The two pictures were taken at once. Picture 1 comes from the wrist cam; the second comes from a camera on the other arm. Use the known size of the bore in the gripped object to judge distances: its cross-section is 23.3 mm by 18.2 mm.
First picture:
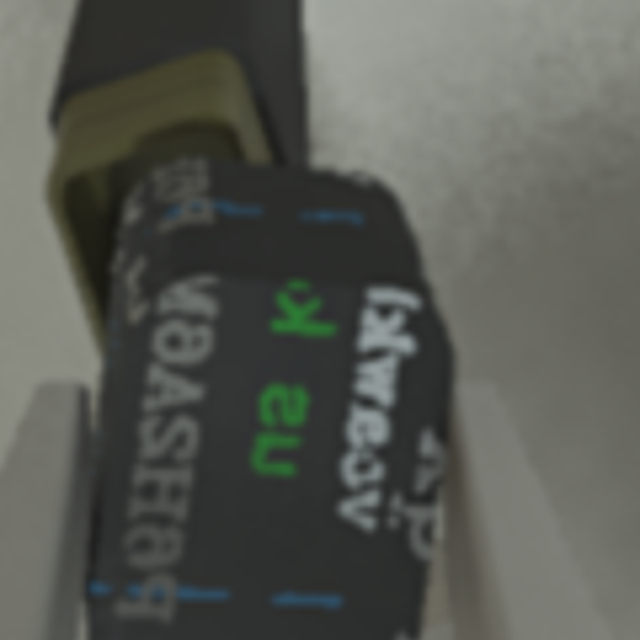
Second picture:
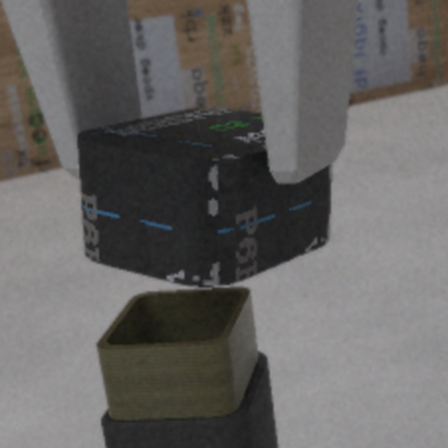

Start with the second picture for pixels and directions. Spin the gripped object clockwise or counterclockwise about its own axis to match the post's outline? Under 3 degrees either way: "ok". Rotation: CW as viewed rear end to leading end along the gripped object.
Counterclockwise
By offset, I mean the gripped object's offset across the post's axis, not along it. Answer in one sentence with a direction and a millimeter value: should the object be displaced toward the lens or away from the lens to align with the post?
It should be displaced 3.5 mm away from the lens.
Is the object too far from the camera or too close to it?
Too close to the camera, by 3.5 mm.
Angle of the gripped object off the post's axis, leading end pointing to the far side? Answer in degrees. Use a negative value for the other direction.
+2
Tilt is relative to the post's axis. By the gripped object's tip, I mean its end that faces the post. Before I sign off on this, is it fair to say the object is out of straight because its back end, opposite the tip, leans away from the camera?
No
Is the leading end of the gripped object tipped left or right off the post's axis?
Left
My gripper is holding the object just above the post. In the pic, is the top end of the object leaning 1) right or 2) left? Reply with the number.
1
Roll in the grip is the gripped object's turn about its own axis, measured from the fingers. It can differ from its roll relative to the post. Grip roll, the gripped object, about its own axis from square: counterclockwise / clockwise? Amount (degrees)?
Clockwise, 8 degrees
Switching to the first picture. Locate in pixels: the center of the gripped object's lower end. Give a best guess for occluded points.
(252, 346)
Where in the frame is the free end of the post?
(174, 262)
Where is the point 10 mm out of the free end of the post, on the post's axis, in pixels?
(167, 350)
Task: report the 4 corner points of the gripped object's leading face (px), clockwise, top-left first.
(132, 149), (420, 174), (370, 542), (77, 524)
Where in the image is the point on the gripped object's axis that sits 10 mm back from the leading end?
(266, 443)
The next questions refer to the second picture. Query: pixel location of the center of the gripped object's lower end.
(210, 247)
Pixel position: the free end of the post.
(177, 316)
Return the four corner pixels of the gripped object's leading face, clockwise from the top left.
(65, 256), (208, 209), (345, 238), (213, 294)
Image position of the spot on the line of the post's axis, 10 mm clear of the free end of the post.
(166, 244)
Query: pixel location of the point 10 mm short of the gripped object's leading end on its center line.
(209, 169)
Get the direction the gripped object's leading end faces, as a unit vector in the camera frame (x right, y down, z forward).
[-0.03, 0.91, 0.42]
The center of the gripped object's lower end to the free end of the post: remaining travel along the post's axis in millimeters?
9.8 mm
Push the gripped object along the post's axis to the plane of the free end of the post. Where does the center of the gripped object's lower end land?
(220, 318)
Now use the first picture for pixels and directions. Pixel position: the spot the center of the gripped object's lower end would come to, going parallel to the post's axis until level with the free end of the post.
(253, 260)
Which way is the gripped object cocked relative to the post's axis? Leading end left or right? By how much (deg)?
Left, 6 degrees
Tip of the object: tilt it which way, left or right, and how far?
6° to the right
